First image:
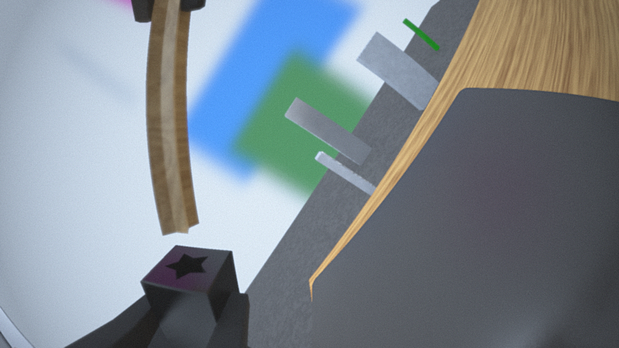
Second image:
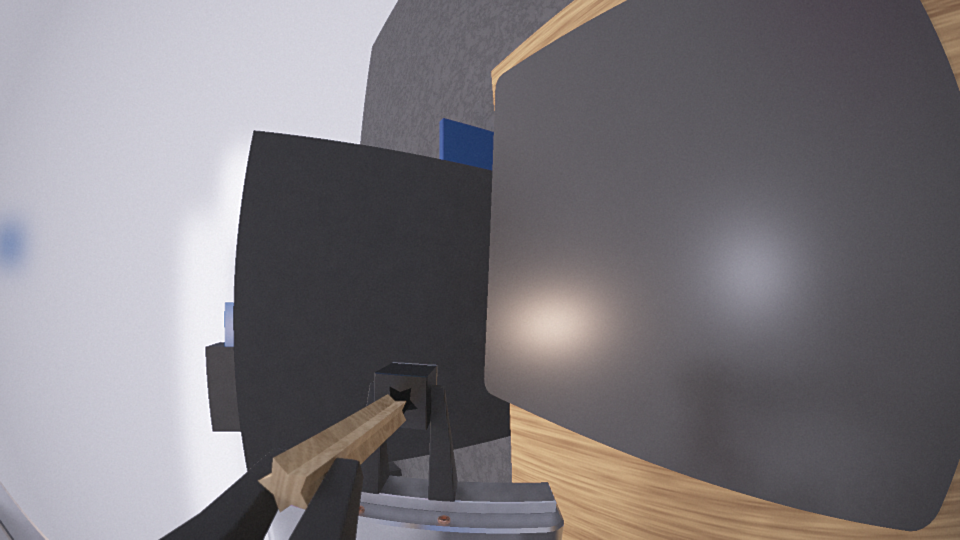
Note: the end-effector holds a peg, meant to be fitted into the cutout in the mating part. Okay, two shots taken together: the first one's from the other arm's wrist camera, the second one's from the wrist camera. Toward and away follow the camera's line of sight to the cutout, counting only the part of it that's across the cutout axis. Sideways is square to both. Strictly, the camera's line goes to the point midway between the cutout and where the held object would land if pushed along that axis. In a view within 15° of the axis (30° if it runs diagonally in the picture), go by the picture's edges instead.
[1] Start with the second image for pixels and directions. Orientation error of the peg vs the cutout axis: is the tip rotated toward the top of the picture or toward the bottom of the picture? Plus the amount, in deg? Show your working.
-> Tip at [392, 409]
50 mm back along its center line: [328, 457]
If it were straight, that would be at [338, 467]
The difference has a component of 8.5 px toward the top of the picture
At about 4.29 px/mm, that's 8.5 / 4.29 = 2.0 mm
Its tail end leans asin(2.0 / 50) = 2° that way, so its tip points toward the bottom of the picture
Final answer: 2° down
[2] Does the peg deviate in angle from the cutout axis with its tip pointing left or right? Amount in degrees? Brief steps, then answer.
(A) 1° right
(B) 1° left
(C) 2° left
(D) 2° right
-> Tip at [392, 409]
50 mm back along its center line: [328, 457]
If it were straight, that would be at [338, 467]
The difference has a component of 9.0 px left
At about 4.43 px/mm, that's 9.0 / 4.43 = 2.0 mm
Its tail end leans asin(2.0 / 50) = 2° that way, so its tip points right
Final answer: D
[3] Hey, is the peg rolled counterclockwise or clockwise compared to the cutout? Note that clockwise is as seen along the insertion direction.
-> Clockwise
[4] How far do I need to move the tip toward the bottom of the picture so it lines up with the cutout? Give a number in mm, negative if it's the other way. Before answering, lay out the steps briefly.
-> Tip at [392, 409], cutout at [400, 401]
Gap along the axis ≈ 11.2 mm
Pushed straight in, it lands at [400, 402]
Its miss has a component of 0.3 px toward the bottom of the picture
Scale that way ≈ 2.62 px/mm
Offset = 0.3 / 2.62 = 0.1 mm
Final answer: -0.1
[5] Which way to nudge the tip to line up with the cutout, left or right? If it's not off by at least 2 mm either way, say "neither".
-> neither
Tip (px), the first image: [178, 227]
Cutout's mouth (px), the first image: [187, 265]
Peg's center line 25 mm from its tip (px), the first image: [165, 125]
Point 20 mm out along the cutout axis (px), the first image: [173, 194]
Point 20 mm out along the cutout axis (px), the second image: [386, 416]
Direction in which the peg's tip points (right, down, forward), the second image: [0.04, 0.16, 0.99]
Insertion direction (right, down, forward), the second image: [0.00, 0.12, 0.99]
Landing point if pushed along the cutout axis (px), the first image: [187, 265]
